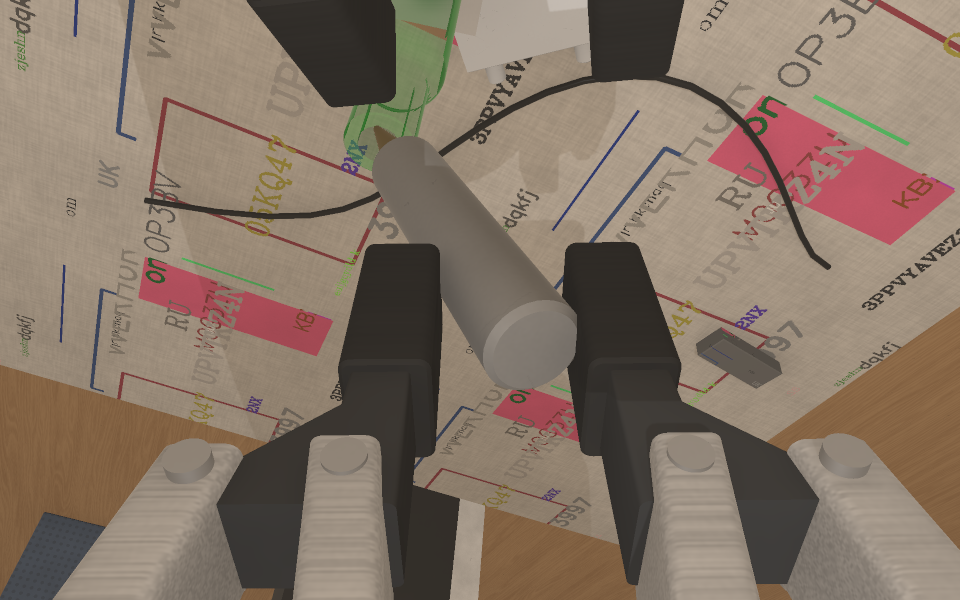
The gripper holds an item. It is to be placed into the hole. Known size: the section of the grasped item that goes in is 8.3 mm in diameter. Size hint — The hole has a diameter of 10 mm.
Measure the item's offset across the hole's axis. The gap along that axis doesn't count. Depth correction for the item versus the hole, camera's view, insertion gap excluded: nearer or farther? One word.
farther
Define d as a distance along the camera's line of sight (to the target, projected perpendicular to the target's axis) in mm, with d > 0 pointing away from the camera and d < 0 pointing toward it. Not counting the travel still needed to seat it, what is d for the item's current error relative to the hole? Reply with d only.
-4.7
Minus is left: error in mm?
-1.4 mm
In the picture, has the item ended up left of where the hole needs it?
Yes
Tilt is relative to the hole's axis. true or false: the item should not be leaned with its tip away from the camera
true
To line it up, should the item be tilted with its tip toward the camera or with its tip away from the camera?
Tilt it 21.8° with its tip toward the camera.
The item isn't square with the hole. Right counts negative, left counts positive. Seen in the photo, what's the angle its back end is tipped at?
-17.8°
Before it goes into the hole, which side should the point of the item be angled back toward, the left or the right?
It should be angled back toward the right.
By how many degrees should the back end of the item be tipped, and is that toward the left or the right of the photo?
17.8°, toward the left.
